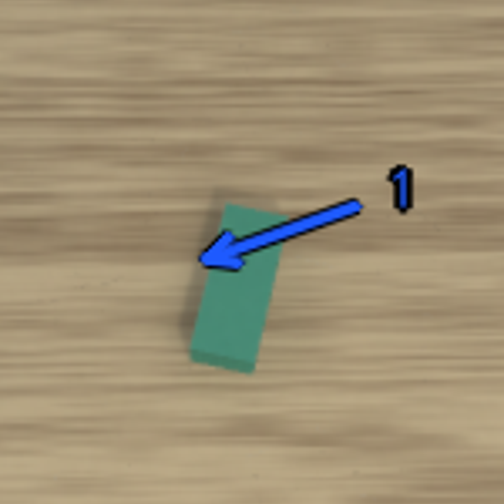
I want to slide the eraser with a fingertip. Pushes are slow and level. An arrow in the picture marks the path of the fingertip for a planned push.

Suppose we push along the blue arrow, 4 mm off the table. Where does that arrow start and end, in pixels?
From [355, 206] to [207, 259]

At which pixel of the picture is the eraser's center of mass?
[239, 288]

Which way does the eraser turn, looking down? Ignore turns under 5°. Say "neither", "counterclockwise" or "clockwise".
counterclockwise
